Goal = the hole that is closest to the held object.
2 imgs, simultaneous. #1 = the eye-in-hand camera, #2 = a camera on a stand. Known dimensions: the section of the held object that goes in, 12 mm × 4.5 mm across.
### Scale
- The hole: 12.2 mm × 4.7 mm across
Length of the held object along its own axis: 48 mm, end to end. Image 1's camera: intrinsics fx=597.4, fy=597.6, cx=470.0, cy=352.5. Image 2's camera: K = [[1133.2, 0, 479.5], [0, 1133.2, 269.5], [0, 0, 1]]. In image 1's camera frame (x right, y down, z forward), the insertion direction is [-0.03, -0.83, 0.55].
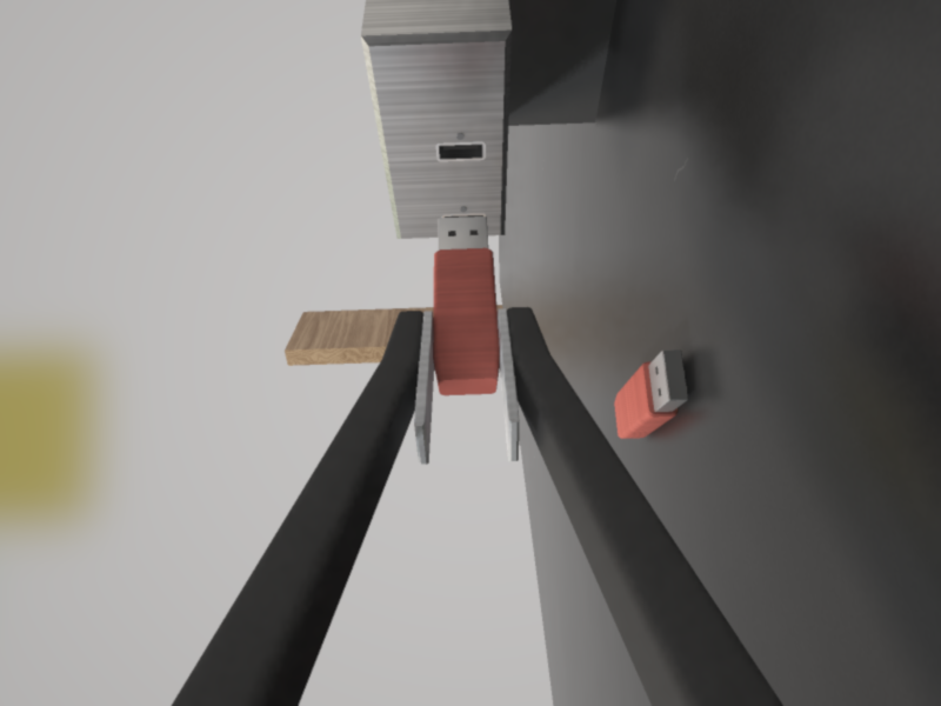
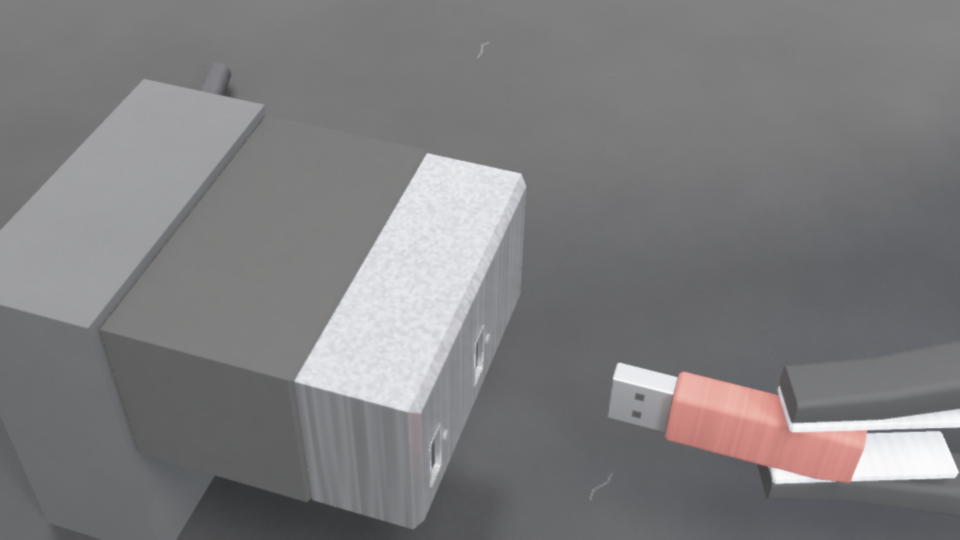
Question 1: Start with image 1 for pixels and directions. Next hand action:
It's lined up and straight, so guide it straight in.
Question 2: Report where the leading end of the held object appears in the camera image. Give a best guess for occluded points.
x=462, y=223
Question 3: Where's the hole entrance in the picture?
x=460, y=151
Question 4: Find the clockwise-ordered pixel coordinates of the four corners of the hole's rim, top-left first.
x=438, y=145, x=483, y=143, x=483, y=158, x=439, y=159
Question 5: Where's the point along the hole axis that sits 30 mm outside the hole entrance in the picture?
x=462, y=230
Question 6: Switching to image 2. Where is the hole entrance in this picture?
x=479, y=356
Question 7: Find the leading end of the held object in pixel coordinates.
x=612, y=390
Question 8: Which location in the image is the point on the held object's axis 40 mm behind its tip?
x=818, y=442
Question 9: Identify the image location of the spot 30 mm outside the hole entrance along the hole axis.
x=624, y=393
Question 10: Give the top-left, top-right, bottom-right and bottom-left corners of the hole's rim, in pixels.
x=483, y=327, x=482, y=367, x=475, y=384, x=475, y=344
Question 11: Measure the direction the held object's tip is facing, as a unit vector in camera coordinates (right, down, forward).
[-0.95, -0.23, 0.21]
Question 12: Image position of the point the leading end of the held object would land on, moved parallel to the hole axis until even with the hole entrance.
x=479, y=356
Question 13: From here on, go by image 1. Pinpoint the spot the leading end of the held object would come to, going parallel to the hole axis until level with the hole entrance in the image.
x=461, y=151
